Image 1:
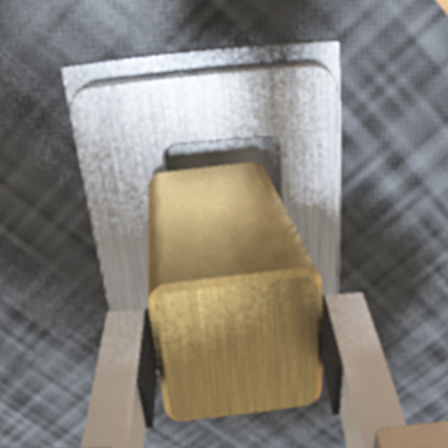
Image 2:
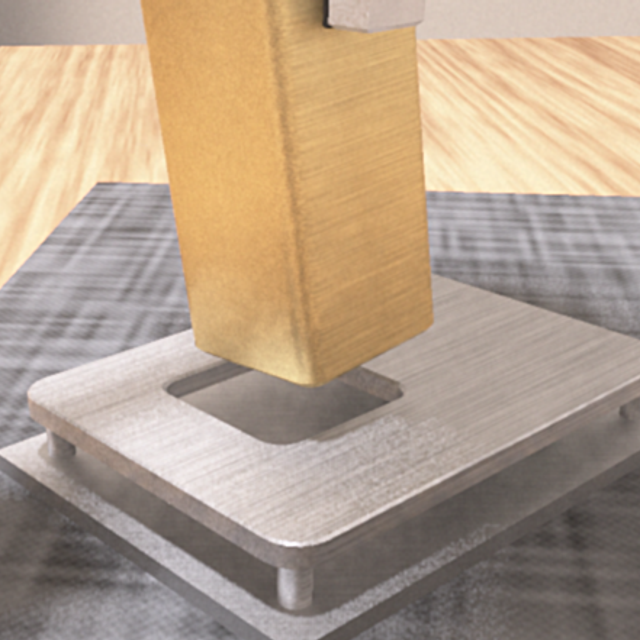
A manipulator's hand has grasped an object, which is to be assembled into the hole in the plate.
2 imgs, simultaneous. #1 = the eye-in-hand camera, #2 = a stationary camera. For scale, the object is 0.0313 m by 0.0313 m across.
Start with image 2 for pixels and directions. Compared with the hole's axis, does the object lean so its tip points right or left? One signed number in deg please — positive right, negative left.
+7
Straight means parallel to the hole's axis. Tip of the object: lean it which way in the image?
Left
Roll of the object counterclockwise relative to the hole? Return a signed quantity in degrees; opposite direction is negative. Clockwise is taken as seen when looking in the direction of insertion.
0
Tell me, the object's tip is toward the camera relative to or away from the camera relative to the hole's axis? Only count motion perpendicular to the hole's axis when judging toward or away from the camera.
Toward
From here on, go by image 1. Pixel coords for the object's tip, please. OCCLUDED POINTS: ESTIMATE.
(211,220)
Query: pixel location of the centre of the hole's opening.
(225,194)
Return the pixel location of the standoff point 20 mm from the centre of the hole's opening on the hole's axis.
(228,228)
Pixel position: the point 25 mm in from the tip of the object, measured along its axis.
(220,261)
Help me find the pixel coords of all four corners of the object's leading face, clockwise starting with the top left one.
(151,176), (260,164), (266,261), (164,274)
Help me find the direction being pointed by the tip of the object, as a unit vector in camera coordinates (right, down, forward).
[-0.02, -0.45, 0.89]
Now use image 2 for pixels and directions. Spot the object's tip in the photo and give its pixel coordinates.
(313,338)
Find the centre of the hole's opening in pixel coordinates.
(283,387)
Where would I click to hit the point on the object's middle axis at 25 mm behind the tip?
(298,198)
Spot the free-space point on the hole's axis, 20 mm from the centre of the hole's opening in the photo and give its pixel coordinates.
(284,280)
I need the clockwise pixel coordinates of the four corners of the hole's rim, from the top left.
(155,385), (287,337), (413,390), (280,448)
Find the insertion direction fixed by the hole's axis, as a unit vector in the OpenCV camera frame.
[0.01, 0.90, 0.43]
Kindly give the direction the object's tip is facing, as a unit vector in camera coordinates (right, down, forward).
[0.13, 0.90, 0.43]
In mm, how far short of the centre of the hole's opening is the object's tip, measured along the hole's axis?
10.0 mm
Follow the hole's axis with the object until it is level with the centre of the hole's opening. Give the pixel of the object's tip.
(312,391)
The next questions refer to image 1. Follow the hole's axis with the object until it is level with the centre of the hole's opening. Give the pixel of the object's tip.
(210,204)
